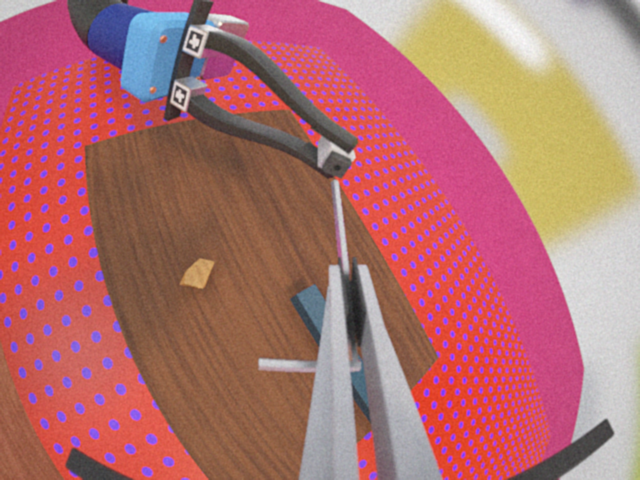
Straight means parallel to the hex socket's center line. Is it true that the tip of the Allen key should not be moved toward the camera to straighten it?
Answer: Yes

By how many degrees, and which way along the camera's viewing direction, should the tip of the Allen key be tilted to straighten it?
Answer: 4° away from the camera

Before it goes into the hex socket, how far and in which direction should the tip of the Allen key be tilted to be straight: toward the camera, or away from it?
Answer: 4° away from the camera

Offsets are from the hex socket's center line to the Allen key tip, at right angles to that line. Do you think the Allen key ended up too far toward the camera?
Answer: No

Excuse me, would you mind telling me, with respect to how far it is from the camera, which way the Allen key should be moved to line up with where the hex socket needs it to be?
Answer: Nearer the camera

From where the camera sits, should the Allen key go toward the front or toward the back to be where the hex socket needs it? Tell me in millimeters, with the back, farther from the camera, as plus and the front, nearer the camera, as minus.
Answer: -2.5 mm

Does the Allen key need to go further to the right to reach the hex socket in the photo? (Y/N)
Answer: Y

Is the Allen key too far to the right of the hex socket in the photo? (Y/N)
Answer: N

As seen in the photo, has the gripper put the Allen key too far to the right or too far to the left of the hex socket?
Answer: It has put it too far to the left.
